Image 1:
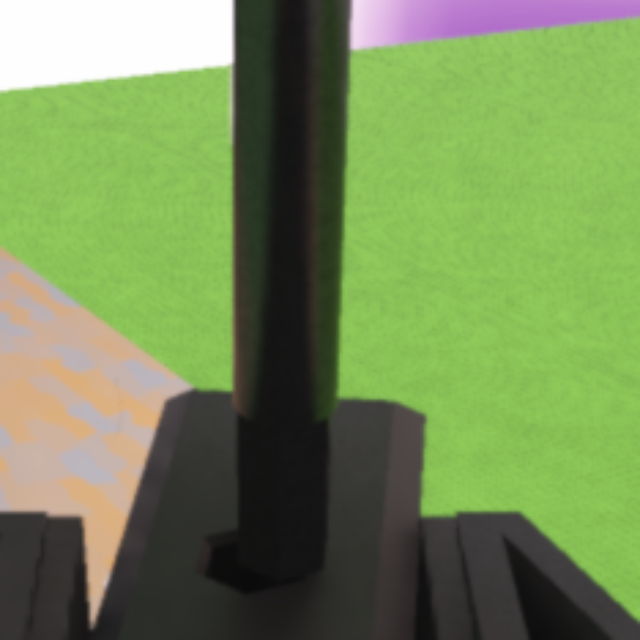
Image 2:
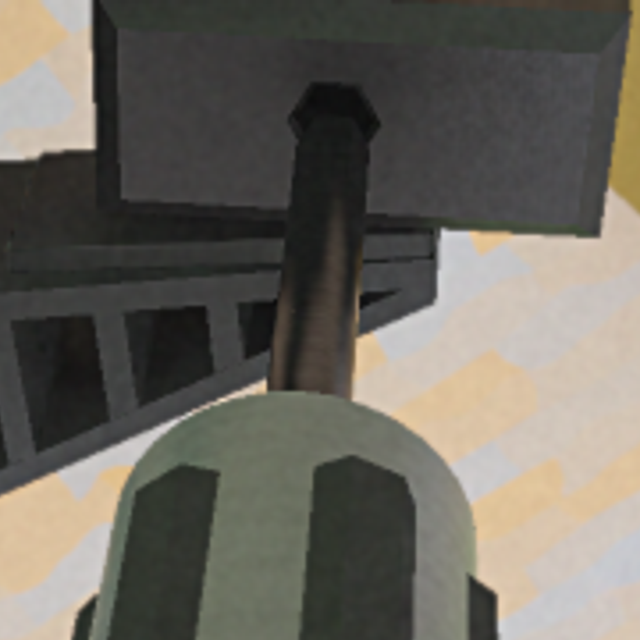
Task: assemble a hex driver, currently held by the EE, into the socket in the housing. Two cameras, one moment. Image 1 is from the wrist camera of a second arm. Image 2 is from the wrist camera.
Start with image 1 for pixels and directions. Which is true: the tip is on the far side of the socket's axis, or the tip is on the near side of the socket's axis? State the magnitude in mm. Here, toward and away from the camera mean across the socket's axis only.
0 mm
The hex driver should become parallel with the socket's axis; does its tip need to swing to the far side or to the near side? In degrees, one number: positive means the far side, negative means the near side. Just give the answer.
0
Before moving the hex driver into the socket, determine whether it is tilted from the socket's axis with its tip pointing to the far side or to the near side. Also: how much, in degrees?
0 degrees
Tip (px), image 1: (282, 557)
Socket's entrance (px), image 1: (253, 557)
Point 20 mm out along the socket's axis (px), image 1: (254, 223)
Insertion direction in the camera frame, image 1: [0.00, 0.82, 0.57]
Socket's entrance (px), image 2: (334, 122)
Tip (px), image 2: (333, 145)
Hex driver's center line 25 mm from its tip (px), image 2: (316, 315)
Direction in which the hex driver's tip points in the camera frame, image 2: [0.06, -0.69, 0.72]
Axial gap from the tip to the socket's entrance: 0 mm
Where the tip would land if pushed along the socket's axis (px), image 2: (333, 144)
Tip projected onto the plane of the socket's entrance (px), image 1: (282, 559)
